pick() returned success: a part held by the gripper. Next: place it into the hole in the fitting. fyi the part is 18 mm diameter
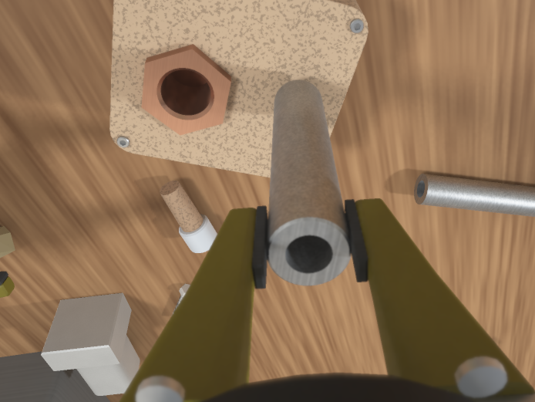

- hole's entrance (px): [185, 94]
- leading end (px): [298, 103]
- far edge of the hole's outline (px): [187, 117]
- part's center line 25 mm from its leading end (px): [300, 129]
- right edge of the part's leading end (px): [322, 105]
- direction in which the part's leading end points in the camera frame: [-0.01, -0.55, 0.84]
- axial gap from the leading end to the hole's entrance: 3.2 mm
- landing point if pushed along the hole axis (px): [297, 99]

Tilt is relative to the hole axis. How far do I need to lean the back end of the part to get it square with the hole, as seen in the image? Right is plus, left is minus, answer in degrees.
4°

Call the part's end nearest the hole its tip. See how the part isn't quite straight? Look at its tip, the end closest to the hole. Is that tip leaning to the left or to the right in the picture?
Right

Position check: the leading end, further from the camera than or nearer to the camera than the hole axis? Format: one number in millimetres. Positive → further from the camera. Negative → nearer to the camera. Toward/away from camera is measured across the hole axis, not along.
0.8

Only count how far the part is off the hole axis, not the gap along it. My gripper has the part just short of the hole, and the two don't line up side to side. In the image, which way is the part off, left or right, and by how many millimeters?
Right, 41.5 mm

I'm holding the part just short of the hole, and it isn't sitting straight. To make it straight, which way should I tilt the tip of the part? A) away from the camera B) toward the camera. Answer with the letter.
B

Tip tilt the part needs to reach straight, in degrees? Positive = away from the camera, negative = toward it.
-9°
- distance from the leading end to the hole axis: 41.5 mm
